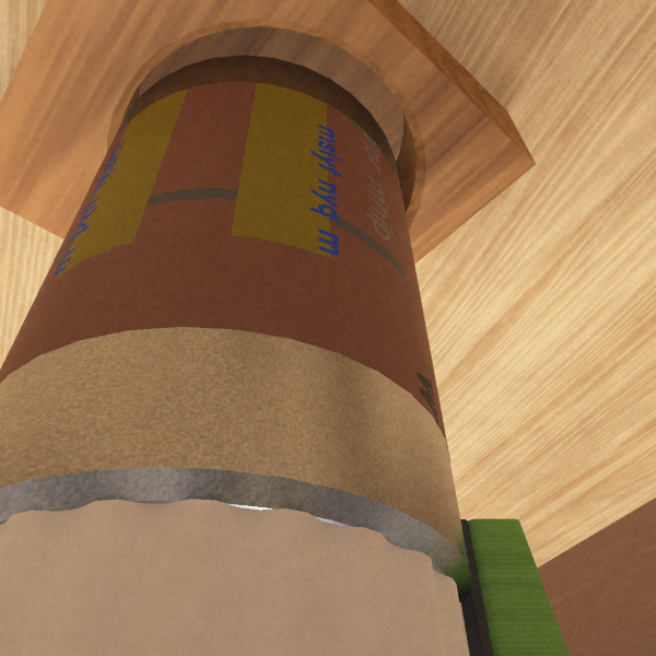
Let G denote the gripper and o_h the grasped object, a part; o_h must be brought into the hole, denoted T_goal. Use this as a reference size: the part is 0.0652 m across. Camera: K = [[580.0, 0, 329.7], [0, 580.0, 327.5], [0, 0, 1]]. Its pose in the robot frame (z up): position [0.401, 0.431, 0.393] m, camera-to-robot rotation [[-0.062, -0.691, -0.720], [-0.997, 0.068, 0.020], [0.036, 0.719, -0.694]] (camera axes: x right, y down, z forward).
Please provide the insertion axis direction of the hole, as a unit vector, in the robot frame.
[0.00, 0.00, -1.00]
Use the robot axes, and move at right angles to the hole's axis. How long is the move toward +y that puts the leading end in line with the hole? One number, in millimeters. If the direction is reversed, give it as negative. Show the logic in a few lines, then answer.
Move to the right ≈ 2.5 mm, along [-0.21, -0.98, 0.00]
Move further from the camera ≈ -1.0 mm, along [-0.98, 0.21, 0.00]
y: 2.5 × -0.98 + -1.0 × 0.21 = -2.7 mm
So: -2.7
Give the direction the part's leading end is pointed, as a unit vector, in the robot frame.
[0.00, -0.02, -1.00]
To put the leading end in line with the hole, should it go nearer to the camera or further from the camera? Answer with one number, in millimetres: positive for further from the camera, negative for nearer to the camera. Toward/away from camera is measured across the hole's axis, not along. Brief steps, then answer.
Leading end at (258,196), hole at (269,187)
Gap along the axis ≈ 2.7 mm
Pushed straight in, it lands at (258,189)
Its miss has a component of 3.8 px further from the camera
Scale that way ≈ 3.67 px/mm
Offset = 3.8 / 3.67 = 1.0 mm
So: -1.0
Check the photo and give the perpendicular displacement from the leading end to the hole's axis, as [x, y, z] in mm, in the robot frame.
[0.5, -2.6, 0.0]
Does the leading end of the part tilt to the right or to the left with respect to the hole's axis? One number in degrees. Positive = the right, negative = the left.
1
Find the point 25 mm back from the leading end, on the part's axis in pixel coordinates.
(249,265)
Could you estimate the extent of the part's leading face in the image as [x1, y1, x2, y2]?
[122, 62, 388, 292]
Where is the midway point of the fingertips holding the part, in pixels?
(219,541)
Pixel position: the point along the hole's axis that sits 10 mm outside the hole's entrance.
(268,211)
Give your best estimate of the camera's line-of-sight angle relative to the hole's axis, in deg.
33
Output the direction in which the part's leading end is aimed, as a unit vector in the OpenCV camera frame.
[-0.02, -0.72, 0.69]
